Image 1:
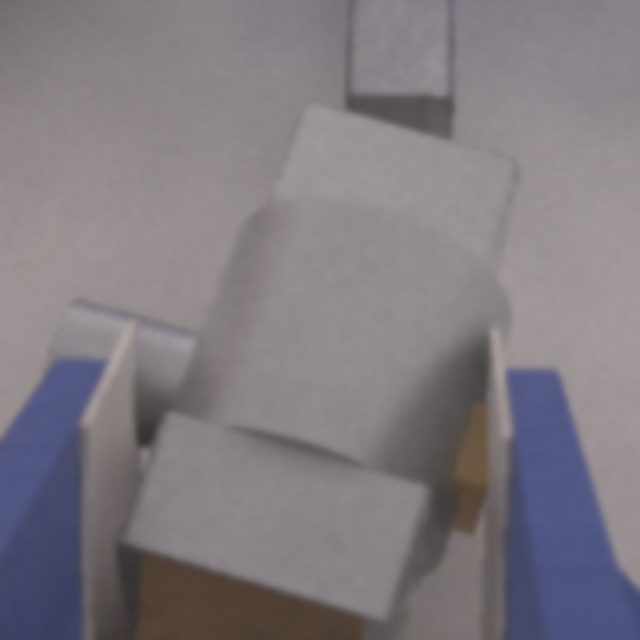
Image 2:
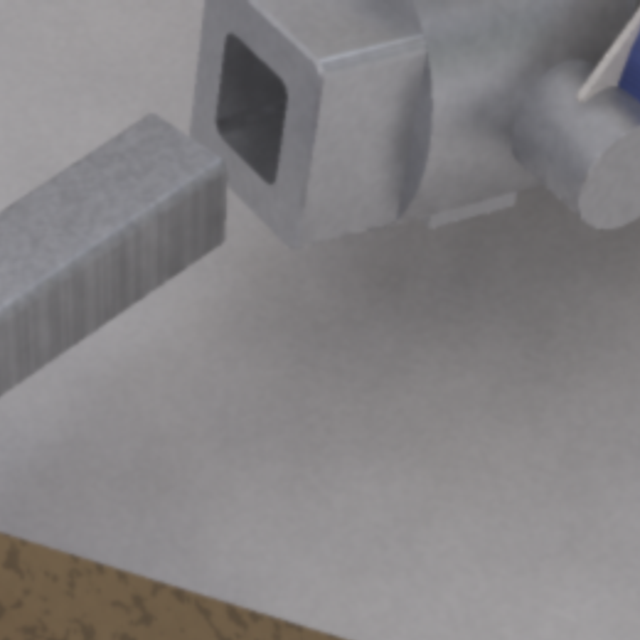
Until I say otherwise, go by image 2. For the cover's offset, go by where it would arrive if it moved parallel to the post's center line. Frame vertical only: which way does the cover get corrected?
Toward the bottom

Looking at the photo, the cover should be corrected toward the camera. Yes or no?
No

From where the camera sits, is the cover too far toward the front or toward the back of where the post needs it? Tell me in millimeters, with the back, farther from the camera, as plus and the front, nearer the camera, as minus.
-1.1 mm

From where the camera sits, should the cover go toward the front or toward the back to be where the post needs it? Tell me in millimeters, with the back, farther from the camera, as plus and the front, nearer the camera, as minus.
+1.1 mm

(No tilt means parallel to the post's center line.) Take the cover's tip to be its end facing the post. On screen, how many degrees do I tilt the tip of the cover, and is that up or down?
17°, down

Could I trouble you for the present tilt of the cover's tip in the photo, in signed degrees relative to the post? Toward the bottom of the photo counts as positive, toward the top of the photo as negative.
-17°

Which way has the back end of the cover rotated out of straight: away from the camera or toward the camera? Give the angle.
Toward the camera, 2°

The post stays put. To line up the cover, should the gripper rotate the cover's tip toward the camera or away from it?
Rotate the tip 2° toward the camera.
